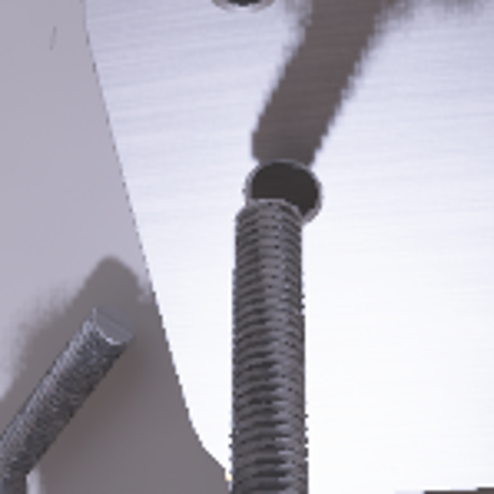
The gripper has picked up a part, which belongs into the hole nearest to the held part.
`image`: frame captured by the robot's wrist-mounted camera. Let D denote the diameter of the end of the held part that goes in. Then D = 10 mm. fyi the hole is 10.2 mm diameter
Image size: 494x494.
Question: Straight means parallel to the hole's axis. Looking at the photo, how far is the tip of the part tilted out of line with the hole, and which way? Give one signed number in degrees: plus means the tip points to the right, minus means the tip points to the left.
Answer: -12°

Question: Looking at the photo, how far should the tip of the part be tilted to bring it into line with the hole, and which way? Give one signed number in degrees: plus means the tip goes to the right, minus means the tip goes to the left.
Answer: 12°

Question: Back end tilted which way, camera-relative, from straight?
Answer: Away from the camera.

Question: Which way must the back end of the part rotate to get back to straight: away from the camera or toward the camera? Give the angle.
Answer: Toward the camera, 16°

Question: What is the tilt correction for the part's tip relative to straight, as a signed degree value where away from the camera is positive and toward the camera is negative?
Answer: +16°

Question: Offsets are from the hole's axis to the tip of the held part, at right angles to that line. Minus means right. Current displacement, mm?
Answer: 1.0 mm
